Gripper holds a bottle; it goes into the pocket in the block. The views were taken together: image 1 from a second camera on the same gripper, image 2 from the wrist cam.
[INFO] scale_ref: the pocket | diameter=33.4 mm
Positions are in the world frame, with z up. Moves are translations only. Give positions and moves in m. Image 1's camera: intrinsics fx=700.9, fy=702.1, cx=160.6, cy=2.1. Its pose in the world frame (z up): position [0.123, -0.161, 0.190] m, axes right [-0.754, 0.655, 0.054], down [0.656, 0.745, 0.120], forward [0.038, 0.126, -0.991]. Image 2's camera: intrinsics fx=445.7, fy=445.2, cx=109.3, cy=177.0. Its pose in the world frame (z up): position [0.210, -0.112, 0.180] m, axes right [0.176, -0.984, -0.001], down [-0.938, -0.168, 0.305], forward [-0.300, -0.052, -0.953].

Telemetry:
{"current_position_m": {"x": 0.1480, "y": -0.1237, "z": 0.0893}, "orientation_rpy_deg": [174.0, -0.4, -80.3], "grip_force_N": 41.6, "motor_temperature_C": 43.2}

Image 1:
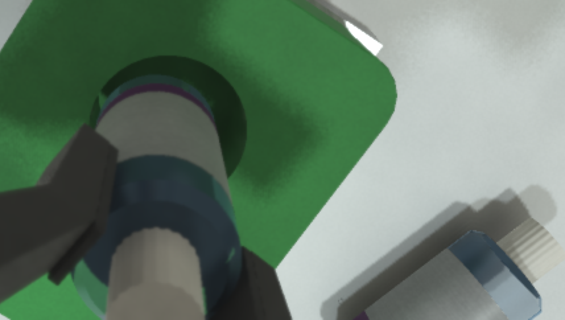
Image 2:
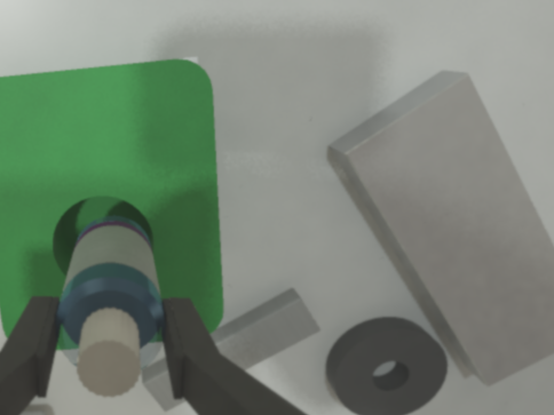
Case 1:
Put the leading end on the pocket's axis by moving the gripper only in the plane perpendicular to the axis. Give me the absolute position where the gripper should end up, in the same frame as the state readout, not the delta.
{"x": 0.1477, "y": -0.1203, "z": 0.0892}
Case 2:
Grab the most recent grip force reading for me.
41.6 N
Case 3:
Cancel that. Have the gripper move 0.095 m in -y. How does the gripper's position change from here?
{"x": 0.0000, "y": -0.0950, "z": 0.0000}
